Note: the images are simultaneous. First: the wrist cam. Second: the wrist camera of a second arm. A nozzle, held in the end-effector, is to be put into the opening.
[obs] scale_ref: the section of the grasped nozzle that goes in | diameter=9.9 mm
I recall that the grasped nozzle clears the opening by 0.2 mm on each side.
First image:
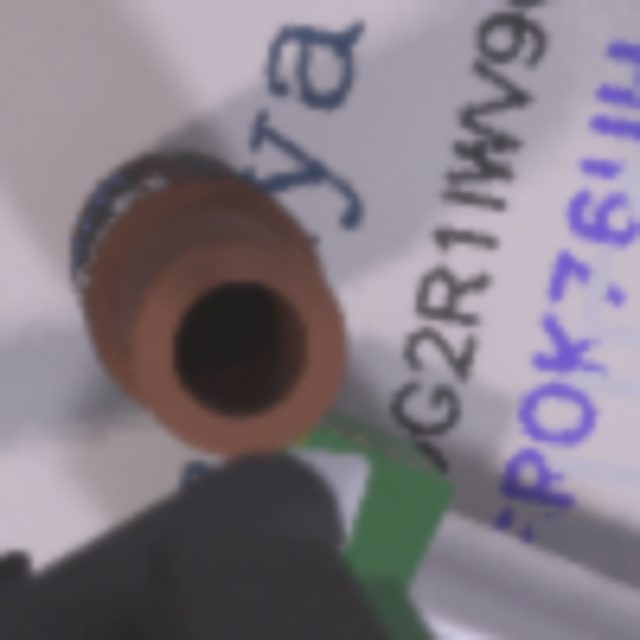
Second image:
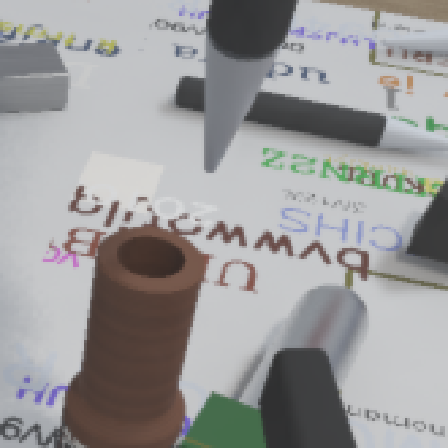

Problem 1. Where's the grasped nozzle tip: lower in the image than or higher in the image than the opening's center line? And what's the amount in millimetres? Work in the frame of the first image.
7 mm lower

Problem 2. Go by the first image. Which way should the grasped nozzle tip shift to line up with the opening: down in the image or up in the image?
up

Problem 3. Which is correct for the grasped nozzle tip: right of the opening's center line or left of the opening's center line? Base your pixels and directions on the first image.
right

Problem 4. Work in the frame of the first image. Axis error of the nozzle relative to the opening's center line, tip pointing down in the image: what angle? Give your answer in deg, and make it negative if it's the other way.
0.9

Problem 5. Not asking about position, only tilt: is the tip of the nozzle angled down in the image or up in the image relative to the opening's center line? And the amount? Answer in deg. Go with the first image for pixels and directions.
0.9° down

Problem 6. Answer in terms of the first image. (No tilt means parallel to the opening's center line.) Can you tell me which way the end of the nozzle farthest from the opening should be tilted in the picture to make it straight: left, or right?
Right
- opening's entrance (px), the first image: [239, 349]
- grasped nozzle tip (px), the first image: [355, 467]
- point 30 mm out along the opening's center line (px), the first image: [282, 409]
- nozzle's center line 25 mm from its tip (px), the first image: [274, 524]
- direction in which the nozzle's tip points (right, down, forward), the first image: [0.32, -0.26, 0.91]
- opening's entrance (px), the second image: [151, 256]
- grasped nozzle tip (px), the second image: [210, 167]
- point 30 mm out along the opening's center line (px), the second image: [184, 70]
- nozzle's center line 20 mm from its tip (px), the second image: [236, 68]
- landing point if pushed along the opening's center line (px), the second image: [196, 232]
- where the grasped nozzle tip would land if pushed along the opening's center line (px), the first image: [335, 441]

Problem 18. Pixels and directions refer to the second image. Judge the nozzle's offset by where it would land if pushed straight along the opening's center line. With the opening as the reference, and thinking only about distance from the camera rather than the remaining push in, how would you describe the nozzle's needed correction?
Closer to the camera
